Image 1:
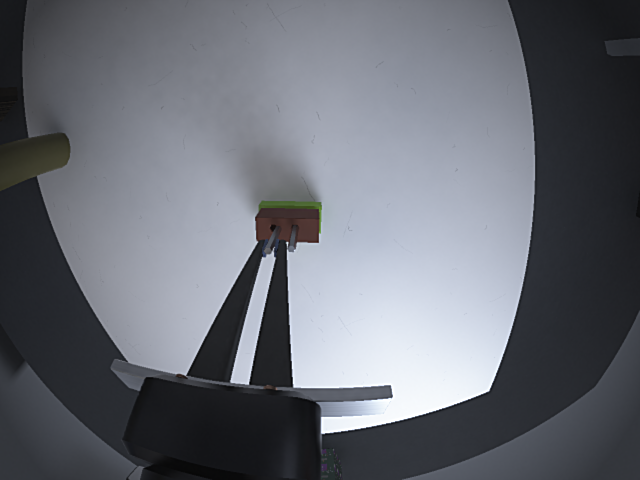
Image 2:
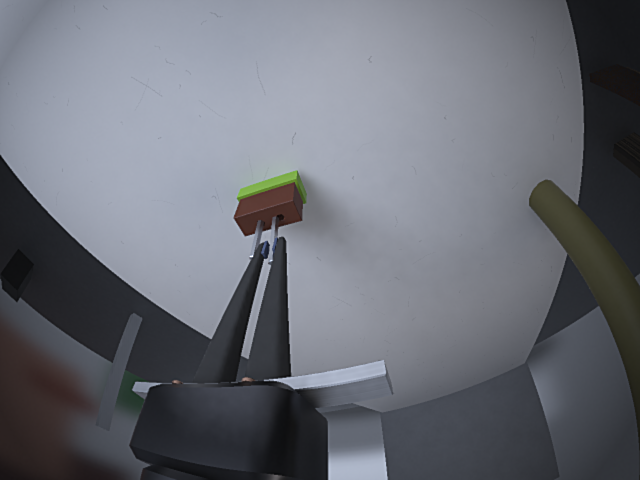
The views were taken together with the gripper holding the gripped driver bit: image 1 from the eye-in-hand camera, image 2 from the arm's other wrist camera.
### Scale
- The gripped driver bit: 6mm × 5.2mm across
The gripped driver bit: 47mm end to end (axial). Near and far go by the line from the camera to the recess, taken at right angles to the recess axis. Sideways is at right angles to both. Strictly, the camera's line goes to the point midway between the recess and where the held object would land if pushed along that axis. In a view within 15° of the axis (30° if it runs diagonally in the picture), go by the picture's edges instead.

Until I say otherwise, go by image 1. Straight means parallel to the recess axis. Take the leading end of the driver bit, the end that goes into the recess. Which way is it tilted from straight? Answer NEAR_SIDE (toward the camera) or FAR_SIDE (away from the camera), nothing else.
FAR_SIDE
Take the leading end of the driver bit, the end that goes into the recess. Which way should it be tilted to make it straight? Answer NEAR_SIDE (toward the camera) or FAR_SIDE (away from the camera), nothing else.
NEAR_SIDE
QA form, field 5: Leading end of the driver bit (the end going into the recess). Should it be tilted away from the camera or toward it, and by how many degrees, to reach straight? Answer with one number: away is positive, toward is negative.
-2°
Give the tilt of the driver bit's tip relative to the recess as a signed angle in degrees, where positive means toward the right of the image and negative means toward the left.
+2°
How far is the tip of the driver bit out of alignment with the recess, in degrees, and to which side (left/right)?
2 degrees, right
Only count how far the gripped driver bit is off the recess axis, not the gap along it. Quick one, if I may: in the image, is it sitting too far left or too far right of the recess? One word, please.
right
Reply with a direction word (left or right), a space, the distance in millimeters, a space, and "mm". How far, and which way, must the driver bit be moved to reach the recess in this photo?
left 4.1 mm
